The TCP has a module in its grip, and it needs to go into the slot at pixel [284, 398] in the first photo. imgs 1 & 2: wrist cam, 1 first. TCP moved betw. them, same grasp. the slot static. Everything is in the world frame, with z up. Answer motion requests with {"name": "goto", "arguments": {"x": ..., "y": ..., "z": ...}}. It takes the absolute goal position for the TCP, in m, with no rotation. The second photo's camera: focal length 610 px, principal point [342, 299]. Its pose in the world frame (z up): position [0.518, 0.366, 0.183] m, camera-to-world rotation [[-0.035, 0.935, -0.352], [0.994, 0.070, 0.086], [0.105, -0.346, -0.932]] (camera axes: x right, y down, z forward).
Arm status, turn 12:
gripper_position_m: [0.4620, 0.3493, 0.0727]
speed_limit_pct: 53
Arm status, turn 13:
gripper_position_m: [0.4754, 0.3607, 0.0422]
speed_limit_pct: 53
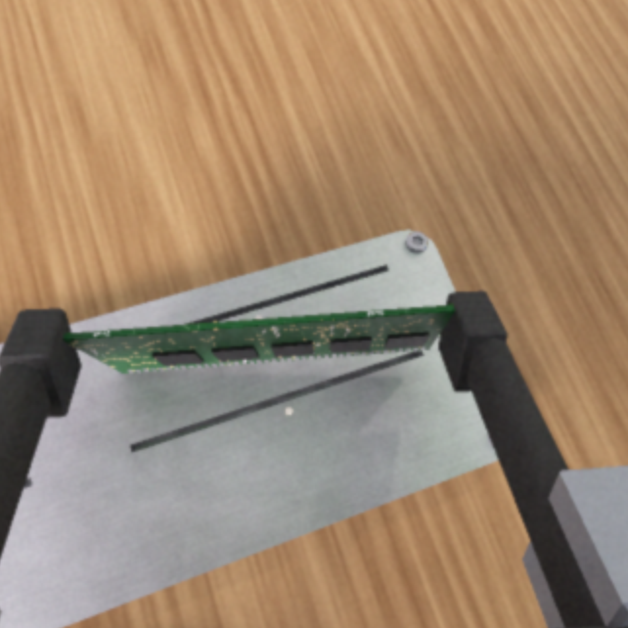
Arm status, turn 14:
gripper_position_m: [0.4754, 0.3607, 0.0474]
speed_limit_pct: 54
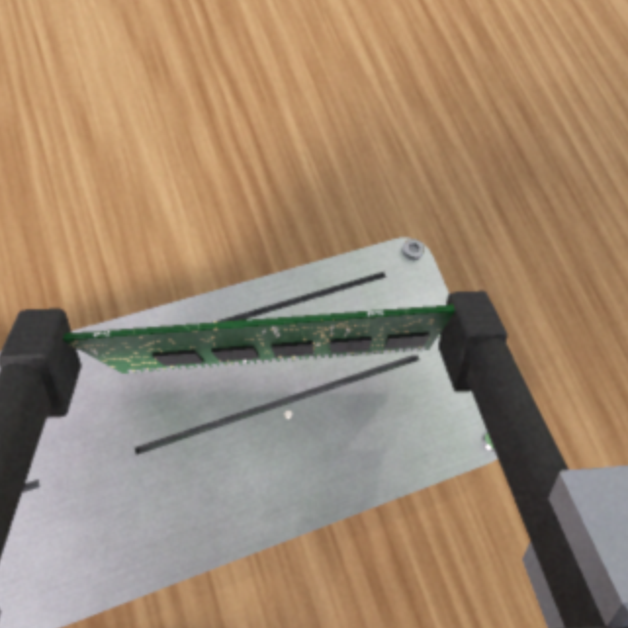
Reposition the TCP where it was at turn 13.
{"name": "goto", "arguments": {"x": 0.4754, "y": 0.3607, "z": 0.0422}}
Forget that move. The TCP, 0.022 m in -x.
{"name": "goto", "arguments": {"x": 0.4534, "y": 0.3607, "z": 0.0474}}
